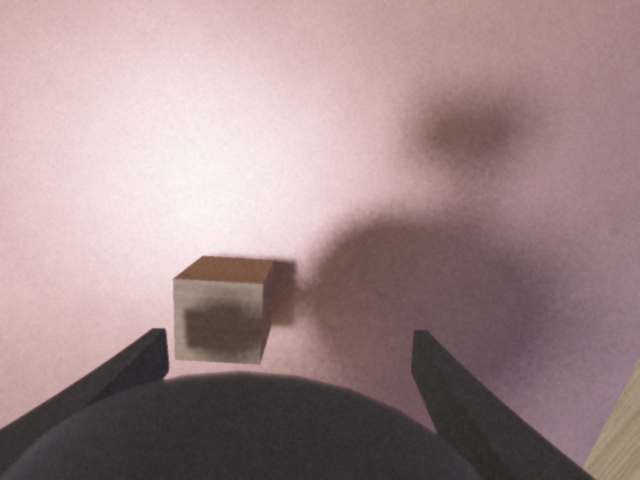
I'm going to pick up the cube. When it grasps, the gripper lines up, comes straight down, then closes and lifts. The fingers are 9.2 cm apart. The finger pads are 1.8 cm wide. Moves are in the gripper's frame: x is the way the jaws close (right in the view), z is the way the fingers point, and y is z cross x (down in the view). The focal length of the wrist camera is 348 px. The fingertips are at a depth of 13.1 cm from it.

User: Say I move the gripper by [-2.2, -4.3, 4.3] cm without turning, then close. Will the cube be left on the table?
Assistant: Yes

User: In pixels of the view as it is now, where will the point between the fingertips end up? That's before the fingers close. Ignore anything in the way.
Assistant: [250, 218]

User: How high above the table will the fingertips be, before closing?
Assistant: 0.9 cm

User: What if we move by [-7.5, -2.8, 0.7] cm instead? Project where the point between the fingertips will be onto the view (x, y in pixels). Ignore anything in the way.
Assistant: [93, 271]
